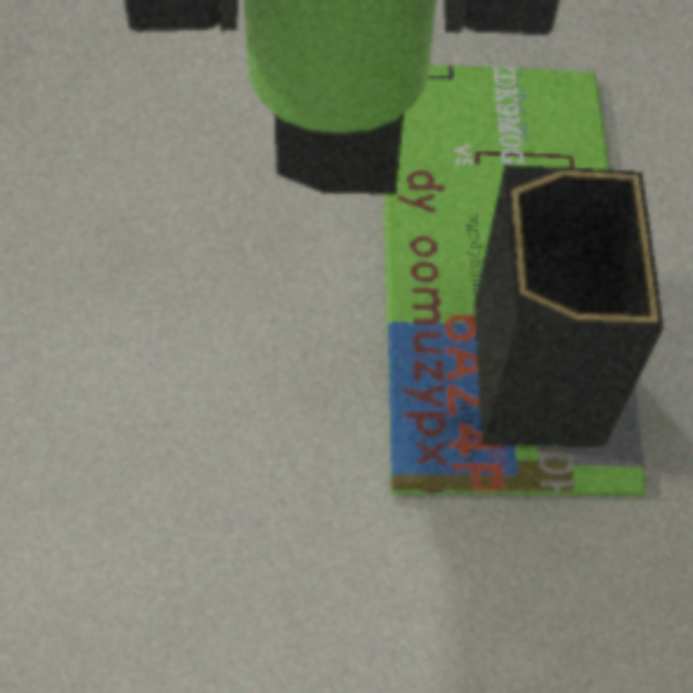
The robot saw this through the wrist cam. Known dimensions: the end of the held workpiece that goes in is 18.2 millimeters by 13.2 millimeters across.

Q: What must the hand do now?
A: Shift the held workpiece 29.5 mm right and 7.5 mm to the near side. Then slide it straight in.

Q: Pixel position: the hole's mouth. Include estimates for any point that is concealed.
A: (582, 243)

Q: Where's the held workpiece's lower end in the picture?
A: (335, 131)

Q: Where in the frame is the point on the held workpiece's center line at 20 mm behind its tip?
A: (339, 12)

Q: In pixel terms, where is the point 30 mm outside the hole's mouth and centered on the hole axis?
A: (640, 70)

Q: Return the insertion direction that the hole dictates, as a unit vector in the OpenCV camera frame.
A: [-0.03, 0.28, 0.96]

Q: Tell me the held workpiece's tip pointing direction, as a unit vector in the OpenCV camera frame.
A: [-0.03, 0.28, 0.96]

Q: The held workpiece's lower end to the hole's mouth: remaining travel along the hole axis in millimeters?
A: 3.0 mm

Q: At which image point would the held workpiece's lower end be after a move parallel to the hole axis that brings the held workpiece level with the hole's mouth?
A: (335, 147)
